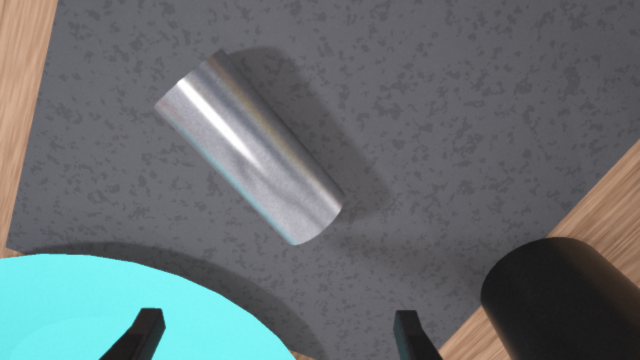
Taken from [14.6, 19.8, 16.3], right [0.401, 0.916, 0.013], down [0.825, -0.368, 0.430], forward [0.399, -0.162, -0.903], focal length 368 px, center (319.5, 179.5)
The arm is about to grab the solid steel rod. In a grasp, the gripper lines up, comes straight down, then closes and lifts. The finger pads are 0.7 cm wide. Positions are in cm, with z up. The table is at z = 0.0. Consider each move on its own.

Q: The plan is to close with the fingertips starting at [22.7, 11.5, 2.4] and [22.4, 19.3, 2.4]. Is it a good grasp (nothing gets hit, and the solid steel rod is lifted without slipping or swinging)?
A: No.

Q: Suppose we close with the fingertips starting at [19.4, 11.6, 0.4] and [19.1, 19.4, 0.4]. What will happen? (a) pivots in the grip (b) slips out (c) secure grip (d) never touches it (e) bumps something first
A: c
